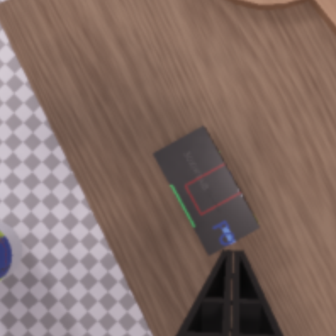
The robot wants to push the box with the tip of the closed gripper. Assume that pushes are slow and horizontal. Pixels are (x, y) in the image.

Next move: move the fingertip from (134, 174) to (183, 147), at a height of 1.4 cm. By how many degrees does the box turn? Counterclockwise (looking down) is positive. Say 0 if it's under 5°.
-26
